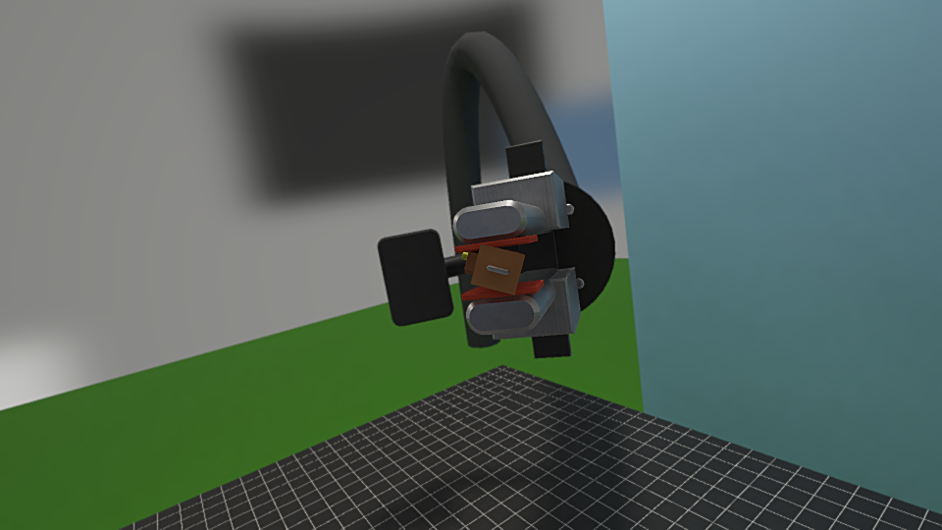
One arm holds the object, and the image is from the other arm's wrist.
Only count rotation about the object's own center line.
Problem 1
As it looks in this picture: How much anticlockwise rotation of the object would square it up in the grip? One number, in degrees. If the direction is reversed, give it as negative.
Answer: 22

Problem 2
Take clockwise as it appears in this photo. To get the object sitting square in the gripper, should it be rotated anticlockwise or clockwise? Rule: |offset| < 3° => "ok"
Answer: Anticlockwise

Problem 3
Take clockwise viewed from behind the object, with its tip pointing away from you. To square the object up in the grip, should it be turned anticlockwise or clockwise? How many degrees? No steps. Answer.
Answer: Clockwise, 22°

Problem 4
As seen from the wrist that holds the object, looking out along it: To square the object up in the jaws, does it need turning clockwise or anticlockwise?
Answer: Clockwise

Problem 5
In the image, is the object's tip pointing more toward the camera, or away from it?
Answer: Toward
